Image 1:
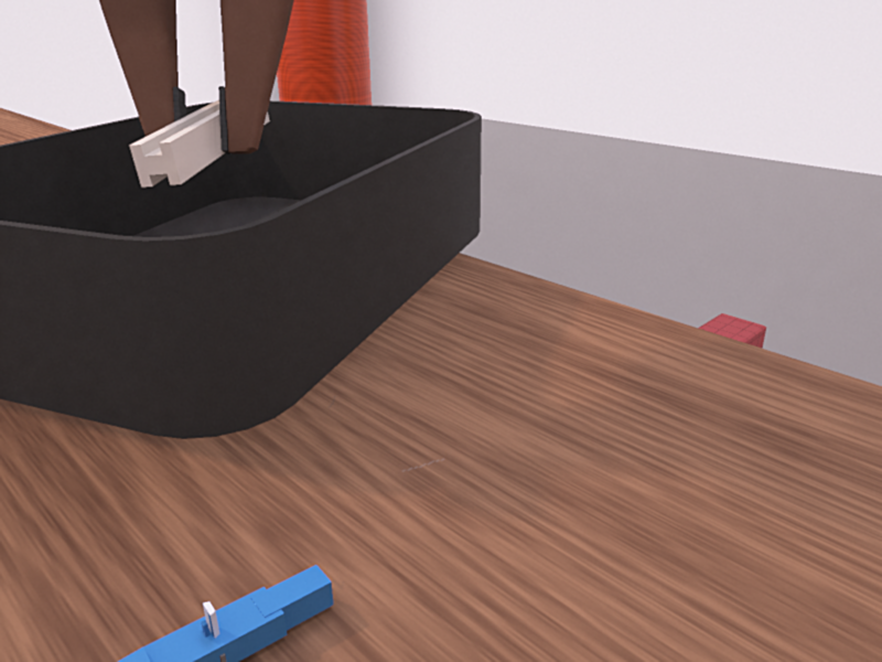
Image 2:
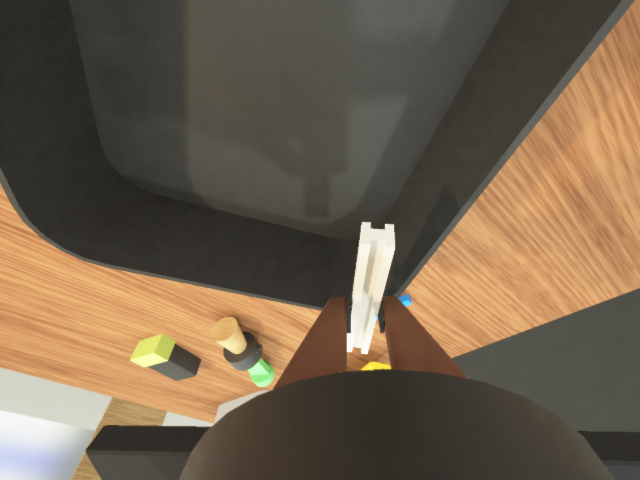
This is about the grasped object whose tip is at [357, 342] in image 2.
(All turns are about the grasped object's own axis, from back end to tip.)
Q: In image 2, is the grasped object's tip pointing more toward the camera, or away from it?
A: Away
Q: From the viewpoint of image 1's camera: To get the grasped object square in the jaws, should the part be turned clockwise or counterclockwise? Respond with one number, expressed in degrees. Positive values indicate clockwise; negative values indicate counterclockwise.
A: 5
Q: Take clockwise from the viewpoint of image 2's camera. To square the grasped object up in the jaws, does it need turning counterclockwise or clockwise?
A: Counterclockwise
